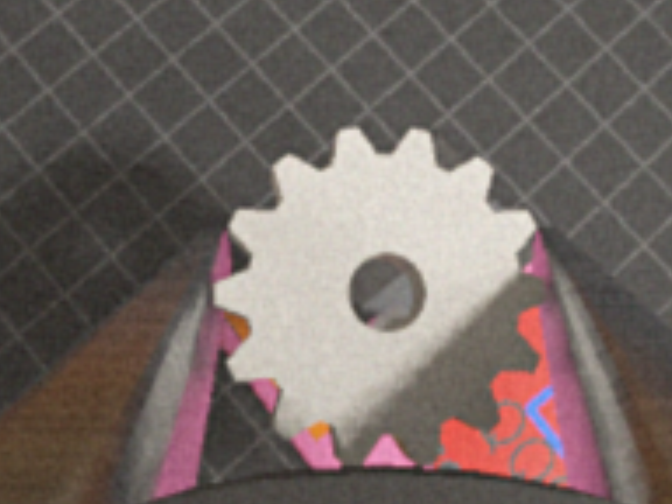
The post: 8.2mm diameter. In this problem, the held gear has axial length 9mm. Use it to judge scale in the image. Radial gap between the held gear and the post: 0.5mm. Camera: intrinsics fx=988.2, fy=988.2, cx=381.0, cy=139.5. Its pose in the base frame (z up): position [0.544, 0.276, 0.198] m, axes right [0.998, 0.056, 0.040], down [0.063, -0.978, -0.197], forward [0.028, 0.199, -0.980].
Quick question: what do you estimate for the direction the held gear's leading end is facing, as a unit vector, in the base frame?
[-0.11, -0.02, -0.99]
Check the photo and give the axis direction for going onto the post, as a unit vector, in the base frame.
[0.00, 0.00, -1.00]
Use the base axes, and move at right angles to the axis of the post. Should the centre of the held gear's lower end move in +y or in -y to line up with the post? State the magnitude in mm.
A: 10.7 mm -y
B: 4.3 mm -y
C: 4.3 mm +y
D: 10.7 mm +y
B
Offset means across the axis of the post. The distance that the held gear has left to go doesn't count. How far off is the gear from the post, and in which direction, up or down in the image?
4.6 mm up
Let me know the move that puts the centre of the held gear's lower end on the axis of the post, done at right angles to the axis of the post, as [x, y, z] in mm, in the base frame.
[4.5, -4.3, 0.0]
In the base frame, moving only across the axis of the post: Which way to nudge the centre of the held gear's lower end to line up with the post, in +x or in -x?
+x
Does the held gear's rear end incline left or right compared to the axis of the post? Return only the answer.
Right
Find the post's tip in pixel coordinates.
(399, 334)
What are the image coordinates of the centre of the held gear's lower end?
(376, 296)
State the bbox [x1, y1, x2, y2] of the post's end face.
[382, 316, 417, 352]
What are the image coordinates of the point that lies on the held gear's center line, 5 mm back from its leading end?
(382, 294)
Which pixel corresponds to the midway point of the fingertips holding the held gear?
(381, 249)
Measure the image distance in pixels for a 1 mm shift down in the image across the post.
7.0
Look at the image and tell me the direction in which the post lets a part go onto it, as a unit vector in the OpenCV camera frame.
[-0.04, 0.20, 0.98]
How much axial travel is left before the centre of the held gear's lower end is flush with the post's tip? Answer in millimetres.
Can't tell exactly from nearly end-on: roughly 14 to 29 mm. A look from the side would settle it.
